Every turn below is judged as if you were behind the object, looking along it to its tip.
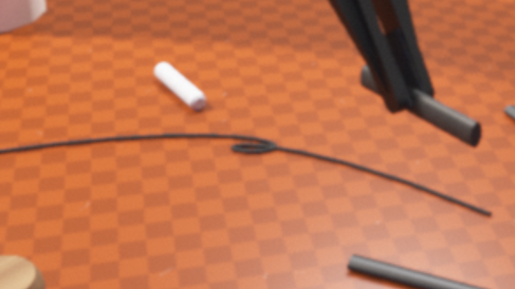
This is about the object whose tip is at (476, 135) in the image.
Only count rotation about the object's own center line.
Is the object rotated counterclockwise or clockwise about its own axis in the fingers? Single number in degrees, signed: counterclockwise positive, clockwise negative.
8

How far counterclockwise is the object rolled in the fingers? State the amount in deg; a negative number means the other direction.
8
